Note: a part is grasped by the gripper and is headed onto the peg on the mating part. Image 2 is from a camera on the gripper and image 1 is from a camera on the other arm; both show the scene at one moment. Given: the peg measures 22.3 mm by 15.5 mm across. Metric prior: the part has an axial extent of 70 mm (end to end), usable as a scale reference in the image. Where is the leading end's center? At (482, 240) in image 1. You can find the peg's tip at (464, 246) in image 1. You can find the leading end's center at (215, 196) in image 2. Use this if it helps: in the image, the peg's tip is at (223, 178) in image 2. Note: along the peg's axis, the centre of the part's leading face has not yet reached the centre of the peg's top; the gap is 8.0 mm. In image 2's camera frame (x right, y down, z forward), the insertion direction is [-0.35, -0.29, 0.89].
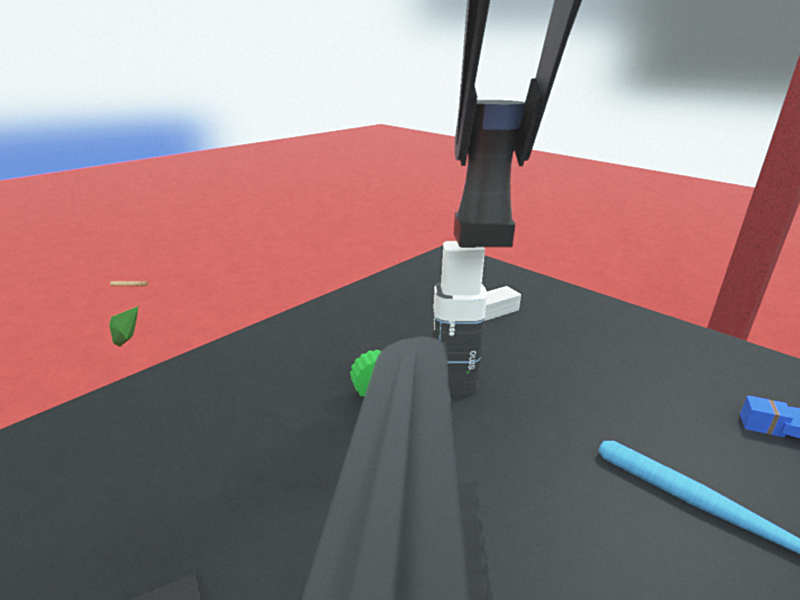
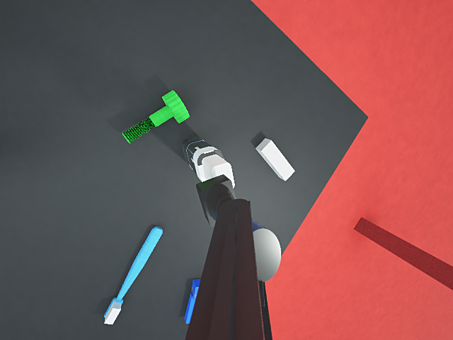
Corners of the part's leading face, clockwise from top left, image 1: (452, 233), (503, 233), (513, 247), (459, 248)
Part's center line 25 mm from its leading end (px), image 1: (486, 194)
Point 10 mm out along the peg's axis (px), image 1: (465, 229)
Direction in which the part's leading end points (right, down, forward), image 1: [-0.02, 0.89, 0.46]
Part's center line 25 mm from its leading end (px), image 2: (227, 212)
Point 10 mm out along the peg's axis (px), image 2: (228, 182)
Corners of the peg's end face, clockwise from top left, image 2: (210, 167), (230, 161), (235, 188), (216, 195)
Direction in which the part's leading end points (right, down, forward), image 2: [-0.35, -0.29, 0.89]
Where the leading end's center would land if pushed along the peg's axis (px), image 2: (211, 192)
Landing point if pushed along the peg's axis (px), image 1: (480, 254)
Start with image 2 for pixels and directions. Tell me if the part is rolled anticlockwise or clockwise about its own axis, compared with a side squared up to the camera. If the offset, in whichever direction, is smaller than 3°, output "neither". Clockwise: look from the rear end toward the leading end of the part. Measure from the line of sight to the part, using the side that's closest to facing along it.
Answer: Clockwise
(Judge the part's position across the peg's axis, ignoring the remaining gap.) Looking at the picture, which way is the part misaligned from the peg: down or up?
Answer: Down
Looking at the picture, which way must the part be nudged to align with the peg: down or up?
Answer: Up
